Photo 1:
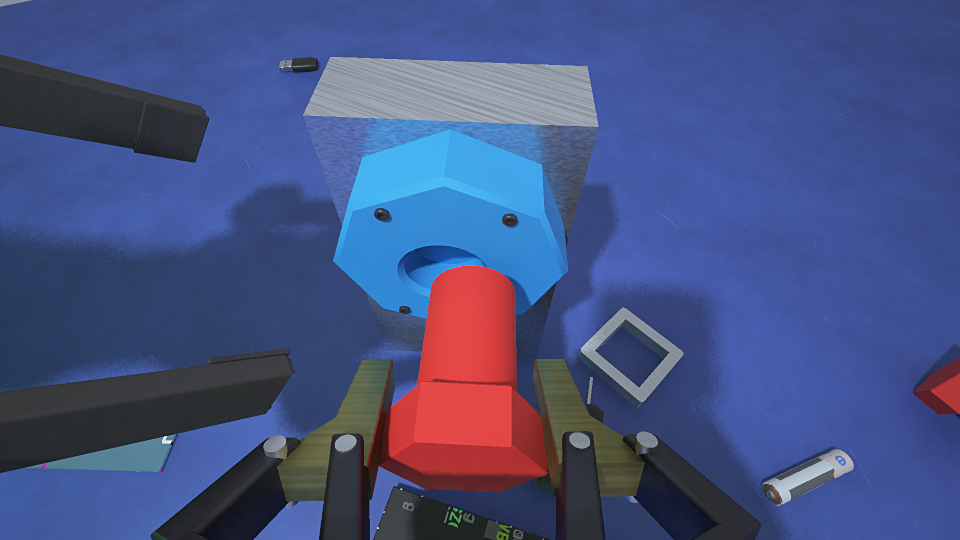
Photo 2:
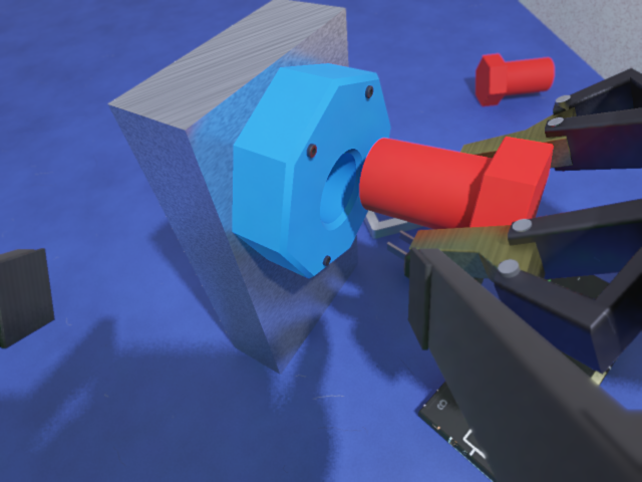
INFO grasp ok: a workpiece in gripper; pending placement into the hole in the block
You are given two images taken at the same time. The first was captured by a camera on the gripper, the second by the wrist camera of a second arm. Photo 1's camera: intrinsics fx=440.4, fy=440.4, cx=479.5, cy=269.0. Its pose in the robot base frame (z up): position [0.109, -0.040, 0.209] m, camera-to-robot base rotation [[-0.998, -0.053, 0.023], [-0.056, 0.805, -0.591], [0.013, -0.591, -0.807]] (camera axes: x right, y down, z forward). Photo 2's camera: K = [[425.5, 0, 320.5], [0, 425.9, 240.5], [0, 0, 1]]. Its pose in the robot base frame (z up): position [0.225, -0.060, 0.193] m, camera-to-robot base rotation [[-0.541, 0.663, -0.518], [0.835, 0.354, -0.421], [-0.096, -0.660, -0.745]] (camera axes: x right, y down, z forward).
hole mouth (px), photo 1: (443, 274)
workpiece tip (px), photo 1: (473, 293)
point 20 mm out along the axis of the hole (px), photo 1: (437, 326)
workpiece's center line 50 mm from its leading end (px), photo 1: (463, 450)
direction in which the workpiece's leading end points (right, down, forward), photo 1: [0.04, -0.75, 0.66]
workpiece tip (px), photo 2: (377, 174)
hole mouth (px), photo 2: (342, 190)
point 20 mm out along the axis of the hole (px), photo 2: (391, 207)
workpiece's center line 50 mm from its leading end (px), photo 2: (517, 208)
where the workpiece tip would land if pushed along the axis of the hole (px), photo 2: (356, 168)
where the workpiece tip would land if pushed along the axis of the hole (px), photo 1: (474, 271)
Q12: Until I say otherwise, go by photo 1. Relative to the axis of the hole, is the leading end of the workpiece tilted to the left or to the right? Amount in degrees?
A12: right, 0.1°
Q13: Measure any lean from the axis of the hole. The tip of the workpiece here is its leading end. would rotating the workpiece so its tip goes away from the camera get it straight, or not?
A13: no
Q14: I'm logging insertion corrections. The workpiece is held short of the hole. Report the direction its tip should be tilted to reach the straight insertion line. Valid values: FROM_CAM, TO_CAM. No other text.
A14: TO_CAM
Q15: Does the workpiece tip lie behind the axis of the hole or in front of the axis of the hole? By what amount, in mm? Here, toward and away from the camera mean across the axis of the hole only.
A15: in front, 3.7 mm
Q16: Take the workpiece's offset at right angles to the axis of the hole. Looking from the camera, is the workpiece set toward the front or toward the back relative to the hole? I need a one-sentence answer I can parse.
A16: It is set toward the front.
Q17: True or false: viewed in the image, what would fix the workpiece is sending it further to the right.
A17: False
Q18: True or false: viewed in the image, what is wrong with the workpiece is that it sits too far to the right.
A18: True
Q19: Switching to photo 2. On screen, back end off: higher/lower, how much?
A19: Higher, 3.5°
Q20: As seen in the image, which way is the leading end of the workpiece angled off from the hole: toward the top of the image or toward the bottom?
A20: bottom
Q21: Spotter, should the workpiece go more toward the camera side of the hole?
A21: Yes
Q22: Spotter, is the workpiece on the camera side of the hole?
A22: No
